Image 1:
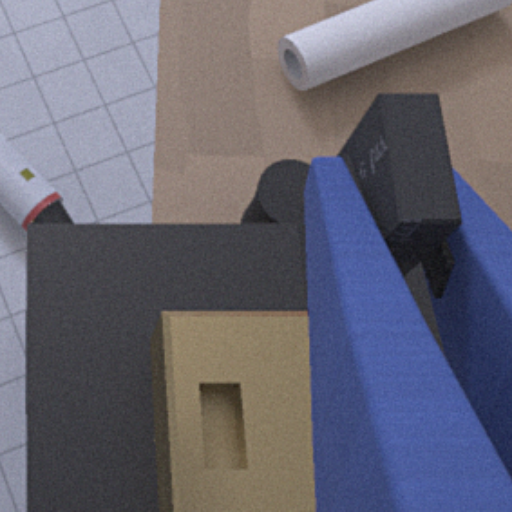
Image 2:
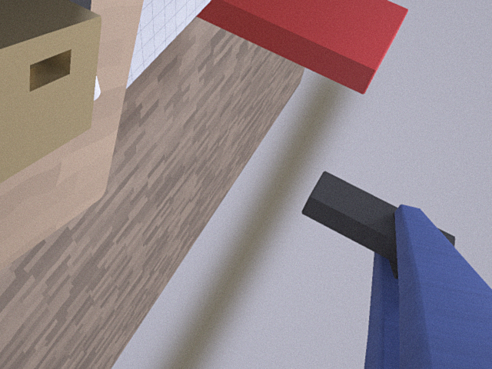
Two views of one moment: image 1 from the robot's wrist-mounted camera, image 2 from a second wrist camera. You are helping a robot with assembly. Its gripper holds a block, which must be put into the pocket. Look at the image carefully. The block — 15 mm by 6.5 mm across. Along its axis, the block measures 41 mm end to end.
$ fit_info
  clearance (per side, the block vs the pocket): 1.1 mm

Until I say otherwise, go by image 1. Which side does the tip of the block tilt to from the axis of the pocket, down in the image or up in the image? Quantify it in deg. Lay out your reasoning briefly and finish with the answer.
Tip at [325, 267]
30 mm back along its center line: [389, 191]
If it were straight, that would be at [388, 190]
The difference has a component of 1.8 px down in the image
At about 8.25 px/mm, that's 1.8 / 8.25 = 0.2 mm
Its tail end leans asin(0.2 / 30) = 0° that way
Final answer: 0°

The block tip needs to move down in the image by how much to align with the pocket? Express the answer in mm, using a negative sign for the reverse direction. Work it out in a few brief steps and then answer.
Tip at [325, 267], pocket at [223, 425]
Gap along the axis ≈ 85.6 mm
Pushed straight in, it lands at [224, 390]
Its miss has a component of 34.9 px up in the image
Scale that way ≈ 4.98 px/mm
Offset = 34.9 / 4.98 = 7.0 mm
Final answer: 7.0
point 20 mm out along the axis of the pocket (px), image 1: [240, 407]
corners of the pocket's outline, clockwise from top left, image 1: [198, 383], [240, 383], [248, 469], [205, 469]
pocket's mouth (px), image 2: [51, 69]
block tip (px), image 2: [312, 191]
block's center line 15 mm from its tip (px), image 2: [360, 215]
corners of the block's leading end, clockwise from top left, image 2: [324, 170], [315, 186], [300, 213], [309, 195]
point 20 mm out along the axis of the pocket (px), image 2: [106, 98]
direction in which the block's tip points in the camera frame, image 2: [-0.87, -0.46, 0.16]
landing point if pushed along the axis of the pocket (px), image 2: [67, 65]
